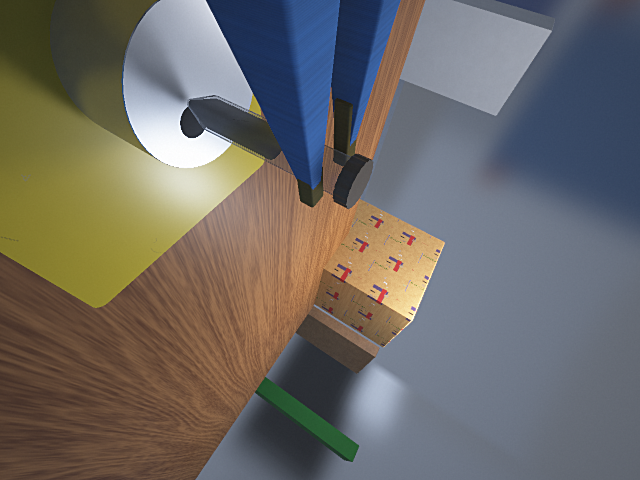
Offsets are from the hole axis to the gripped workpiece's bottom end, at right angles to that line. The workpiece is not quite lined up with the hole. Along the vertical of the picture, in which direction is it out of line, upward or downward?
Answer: Upward
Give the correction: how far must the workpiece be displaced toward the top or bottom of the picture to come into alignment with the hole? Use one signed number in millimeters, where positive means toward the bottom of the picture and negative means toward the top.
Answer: +8.8 mm
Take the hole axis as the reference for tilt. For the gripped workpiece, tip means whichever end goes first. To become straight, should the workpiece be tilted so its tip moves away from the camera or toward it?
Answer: It should be tilted so its tip moves toward the camera.
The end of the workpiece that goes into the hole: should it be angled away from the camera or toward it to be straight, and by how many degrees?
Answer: Toward the camera, 3°
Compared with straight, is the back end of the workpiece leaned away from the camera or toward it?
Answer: Toward the camera
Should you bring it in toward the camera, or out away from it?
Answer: Out away from it
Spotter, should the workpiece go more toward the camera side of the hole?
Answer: No
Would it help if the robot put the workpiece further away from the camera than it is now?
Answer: Yes
